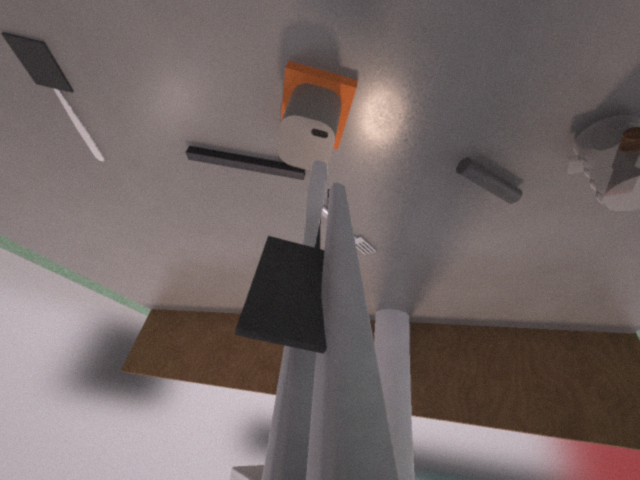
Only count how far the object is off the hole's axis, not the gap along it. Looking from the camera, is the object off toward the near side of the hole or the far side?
Near side

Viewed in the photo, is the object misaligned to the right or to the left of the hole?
Right

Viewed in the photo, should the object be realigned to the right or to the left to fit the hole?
Left

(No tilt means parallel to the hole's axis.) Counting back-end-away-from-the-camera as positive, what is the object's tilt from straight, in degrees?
-22 degrees

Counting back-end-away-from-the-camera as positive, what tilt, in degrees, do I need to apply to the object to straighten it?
22 degrees

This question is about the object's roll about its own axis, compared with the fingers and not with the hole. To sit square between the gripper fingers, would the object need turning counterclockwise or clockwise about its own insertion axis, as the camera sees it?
Clockwise

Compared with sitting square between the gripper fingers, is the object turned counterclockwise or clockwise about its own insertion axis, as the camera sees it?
Counterclockwise
